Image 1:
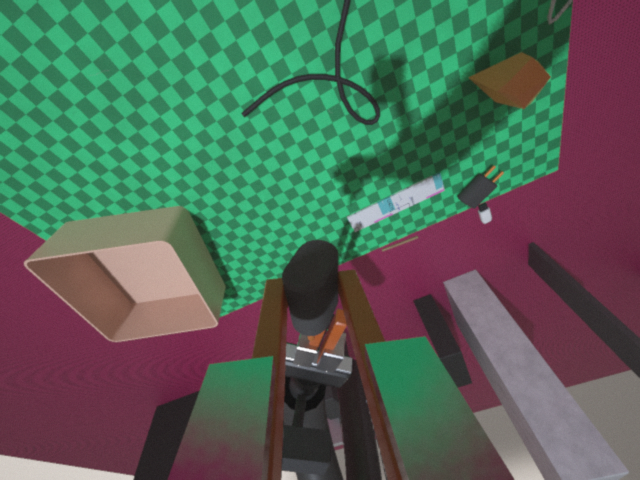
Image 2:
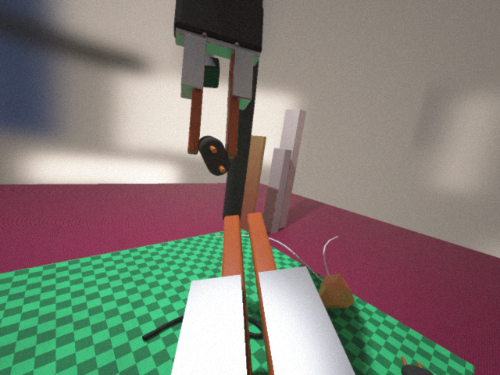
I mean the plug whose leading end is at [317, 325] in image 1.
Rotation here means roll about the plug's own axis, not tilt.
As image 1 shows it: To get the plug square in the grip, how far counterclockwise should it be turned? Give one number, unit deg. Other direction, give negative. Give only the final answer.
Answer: 30
